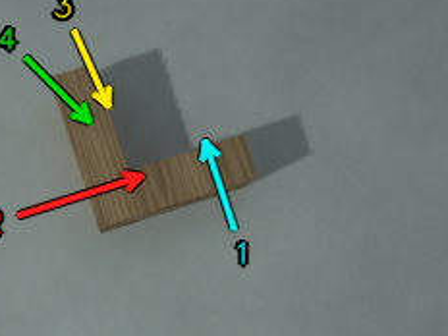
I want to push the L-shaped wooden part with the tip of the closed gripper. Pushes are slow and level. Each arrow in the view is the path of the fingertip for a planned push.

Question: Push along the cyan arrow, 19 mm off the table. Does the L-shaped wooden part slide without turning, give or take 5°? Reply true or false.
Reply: false
